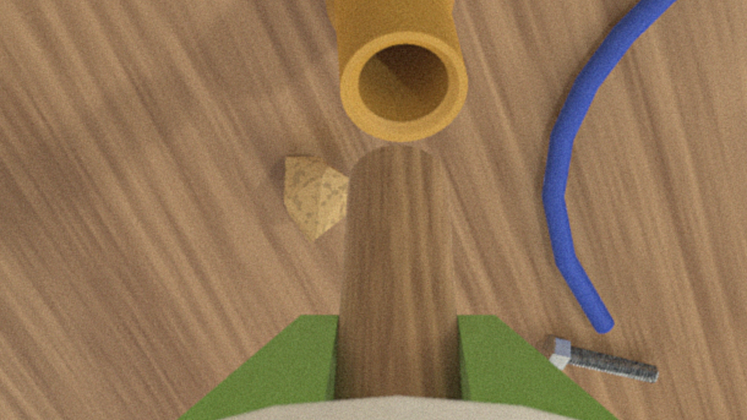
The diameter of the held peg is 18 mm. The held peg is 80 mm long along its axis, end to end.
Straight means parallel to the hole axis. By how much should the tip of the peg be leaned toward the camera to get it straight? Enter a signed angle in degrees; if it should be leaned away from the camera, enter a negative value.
1.8°
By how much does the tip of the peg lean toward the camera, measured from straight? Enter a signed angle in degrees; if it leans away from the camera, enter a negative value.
-1.8°
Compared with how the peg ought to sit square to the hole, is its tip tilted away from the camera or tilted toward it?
Away from the camera
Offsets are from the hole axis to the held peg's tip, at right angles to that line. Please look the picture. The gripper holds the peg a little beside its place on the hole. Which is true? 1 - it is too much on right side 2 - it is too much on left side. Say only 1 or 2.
2
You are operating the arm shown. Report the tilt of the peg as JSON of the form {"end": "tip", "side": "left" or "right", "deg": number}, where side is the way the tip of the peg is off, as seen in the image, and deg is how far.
{"end": "tip", "side": "right", "deg": 4.2}
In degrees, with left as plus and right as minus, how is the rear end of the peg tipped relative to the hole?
+4.2°
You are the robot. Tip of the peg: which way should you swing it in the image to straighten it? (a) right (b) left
b
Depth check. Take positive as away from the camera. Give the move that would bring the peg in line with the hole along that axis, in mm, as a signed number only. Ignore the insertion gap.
+3.4
